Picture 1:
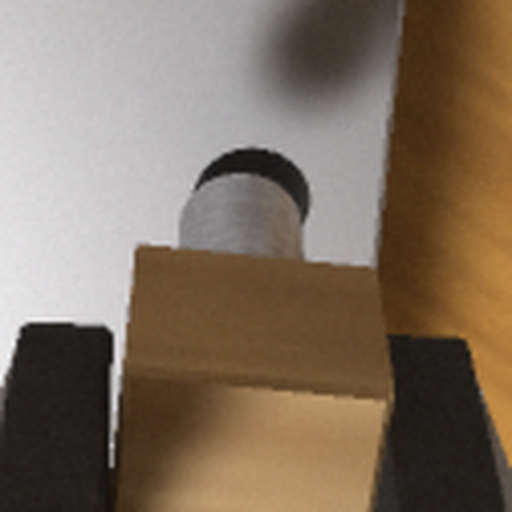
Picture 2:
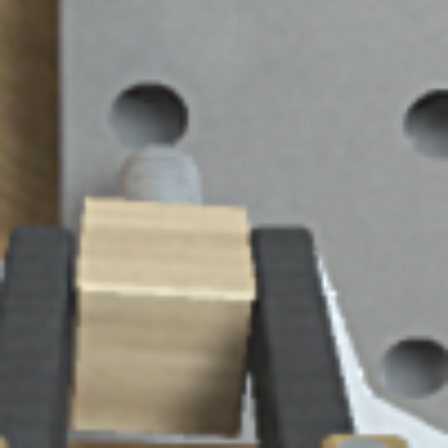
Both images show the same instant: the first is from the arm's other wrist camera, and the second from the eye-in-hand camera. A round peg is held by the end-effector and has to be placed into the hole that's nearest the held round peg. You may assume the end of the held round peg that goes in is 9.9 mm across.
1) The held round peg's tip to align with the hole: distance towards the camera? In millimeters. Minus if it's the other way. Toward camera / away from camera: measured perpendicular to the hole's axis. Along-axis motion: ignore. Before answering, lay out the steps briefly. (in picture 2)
Picture 2: tip at (158,178), hole at (149,118)
Picture 1: tip at (240,223), hole at (251,200)
Let g be the gap along the axis, d the offset away from picture 2's camera, and s the offset to the right in picture 2
s ≈ 1.2 mm
In picture 2 it looks 7.2 mm out along the axis: 0.48 g + 0.88 d - 0.01 s = 7.2
In picture 1 it looks 1.8 mm out along the axis: 0.5 g - 0.87 d - 0.06 s = 1.8
Solving: g = 9.2 mm, d = 3.2 mm
Answer: 3.2
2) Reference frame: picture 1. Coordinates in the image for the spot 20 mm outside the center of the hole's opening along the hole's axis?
(255,333)
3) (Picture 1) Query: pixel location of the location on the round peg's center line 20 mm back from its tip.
(242,370)
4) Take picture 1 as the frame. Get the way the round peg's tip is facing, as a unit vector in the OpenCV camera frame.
[0.00, -0.30, 0.95]
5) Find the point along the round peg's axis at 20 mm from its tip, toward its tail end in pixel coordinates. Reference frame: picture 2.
(159,279)
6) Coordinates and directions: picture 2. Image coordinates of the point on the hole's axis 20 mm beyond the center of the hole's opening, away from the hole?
(148,205)
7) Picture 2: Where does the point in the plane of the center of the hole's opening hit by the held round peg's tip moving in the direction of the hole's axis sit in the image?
(158,139)
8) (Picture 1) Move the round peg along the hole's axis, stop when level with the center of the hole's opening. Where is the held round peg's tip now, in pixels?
(239,167)
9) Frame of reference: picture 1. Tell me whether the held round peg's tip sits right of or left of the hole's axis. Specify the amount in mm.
1.0 mm left
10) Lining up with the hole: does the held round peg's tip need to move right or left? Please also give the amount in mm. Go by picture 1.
1.0 mm right
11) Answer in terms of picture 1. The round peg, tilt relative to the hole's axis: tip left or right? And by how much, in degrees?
0°
